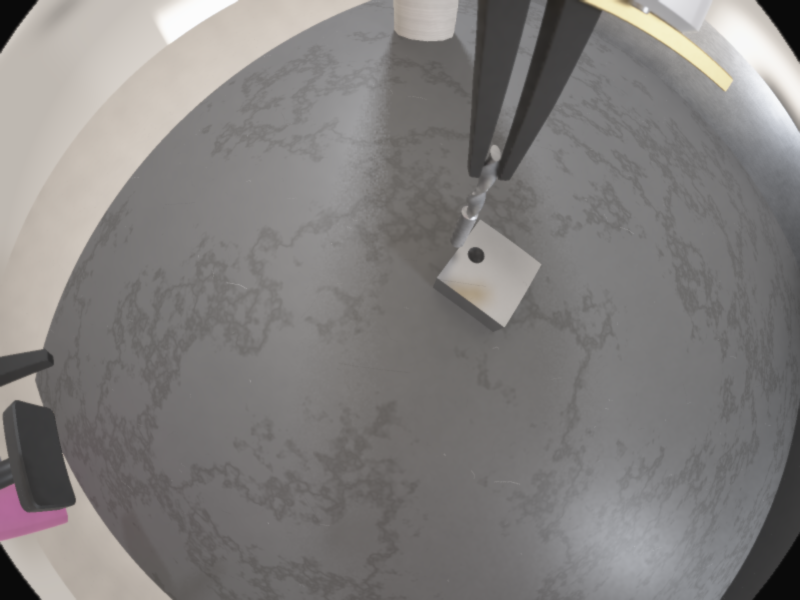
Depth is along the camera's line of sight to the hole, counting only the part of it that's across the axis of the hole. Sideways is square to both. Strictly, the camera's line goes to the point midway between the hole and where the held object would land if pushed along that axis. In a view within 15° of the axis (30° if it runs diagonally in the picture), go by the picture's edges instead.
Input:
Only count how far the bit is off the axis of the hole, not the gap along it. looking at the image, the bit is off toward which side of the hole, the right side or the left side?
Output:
the left side
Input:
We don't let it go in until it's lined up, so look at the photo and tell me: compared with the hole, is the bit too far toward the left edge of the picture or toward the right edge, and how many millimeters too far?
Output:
Toward the left edge, 12.5 mm
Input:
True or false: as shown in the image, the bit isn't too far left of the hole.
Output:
False
